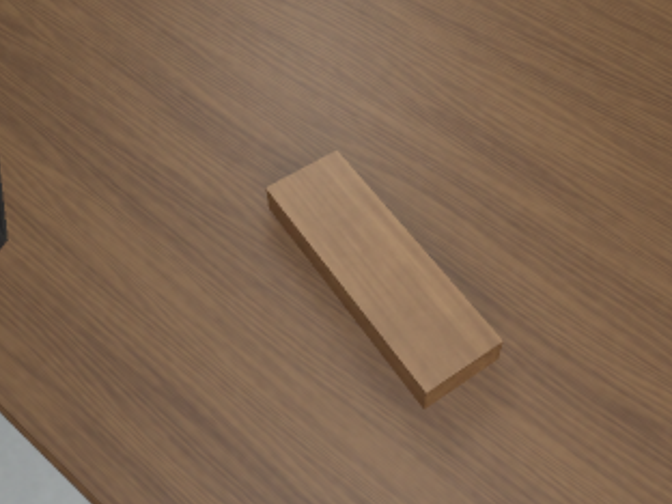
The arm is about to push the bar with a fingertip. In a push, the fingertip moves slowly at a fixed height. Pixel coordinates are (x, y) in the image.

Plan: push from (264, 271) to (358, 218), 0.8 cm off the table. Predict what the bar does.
It slides, and turns clockwise by about 30° (seen from above).
